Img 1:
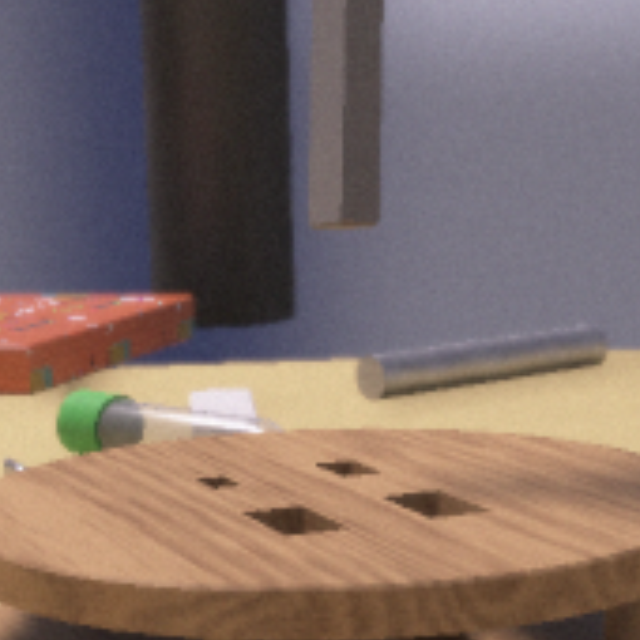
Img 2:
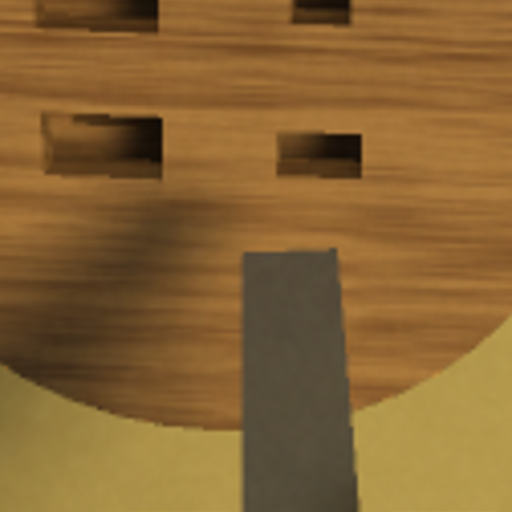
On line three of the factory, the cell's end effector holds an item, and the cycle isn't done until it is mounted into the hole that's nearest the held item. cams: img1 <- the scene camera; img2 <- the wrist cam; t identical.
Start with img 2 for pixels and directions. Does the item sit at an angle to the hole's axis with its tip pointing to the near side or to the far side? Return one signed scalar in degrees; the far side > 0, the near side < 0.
-5
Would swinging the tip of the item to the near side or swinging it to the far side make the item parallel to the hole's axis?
far side
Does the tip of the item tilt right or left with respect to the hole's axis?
left
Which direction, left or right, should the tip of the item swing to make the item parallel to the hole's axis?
right
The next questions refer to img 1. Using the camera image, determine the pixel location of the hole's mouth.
[347, 468]
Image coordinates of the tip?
[343, 227]
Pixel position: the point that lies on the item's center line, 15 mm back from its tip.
[345, 97]
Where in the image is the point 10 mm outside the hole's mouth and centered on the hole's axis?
[345, 384]
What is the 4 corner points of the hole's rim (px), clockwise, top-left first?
[312, 464], [352, 460], [383, 472], [343, 477]
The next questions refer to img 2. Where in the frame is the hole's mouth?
[319, 155]
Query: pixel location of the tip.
[290, 270]
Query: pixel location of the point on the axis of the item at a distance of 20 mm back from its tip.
[295, 395]
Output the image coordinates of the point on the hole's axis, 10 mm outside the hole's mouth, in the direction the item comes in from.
[312, 192]
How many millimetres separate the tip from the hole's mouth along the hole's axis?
28 mm
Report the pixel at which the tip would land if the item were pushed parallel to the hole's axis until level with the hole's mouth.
[313, 154]
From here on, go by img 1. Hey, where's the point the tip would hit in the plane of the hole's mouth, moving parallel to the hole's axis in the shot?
[349, 469]
